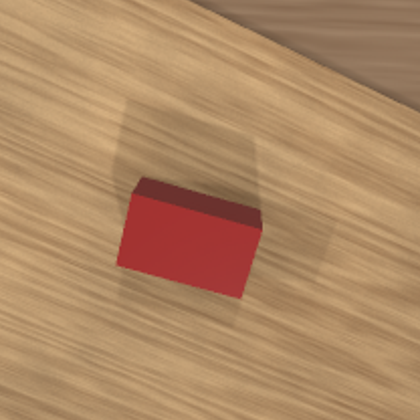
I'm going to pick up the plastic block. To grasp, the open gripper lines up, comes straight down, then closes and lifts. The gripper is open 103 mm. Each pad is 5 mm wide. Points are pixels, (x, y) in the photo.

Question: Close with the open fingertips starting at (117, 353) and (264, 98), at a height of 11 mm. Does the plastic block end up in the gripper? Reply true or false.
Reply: true
